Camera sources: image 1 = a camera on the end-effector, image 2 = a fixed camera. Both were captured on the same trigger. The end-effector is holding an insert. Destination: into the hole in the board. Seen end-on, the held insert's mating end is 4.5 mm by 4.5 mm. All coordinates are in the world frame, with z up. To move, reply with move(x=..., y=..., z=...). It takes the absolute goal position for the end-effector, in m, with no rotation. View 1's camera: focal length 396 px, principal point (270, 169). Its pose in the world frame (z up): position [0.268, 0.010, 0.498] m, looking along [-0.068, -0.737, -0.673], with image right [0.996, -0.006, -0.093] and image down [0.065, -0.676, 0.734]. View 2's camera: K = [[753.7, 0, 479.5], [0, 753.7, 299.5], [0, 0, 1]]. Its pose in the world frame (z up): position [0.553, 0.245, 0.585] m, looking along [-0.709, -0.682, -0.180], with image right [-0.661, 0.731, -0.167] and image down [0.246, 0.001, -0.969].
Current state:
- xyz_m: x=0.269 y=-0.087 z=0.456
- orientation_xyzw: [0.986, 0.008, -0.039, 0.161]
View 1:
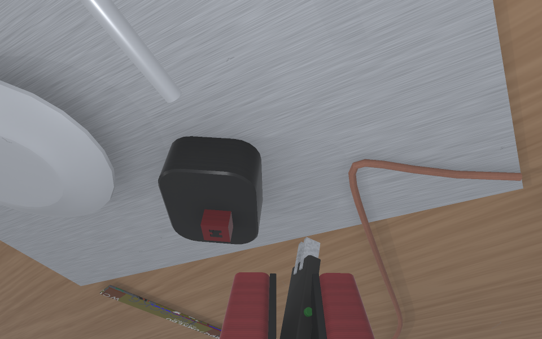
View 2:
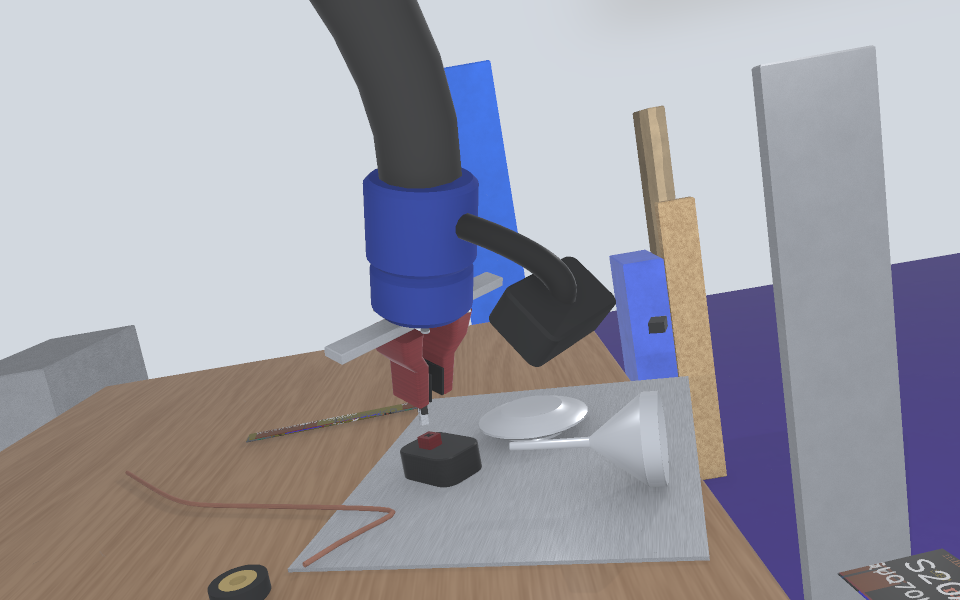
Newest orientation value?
[0.986, 0.008, -0.039, 0.161]
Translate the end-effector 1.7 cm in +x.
move(x=0.286, y=-0.087, z=0.456)
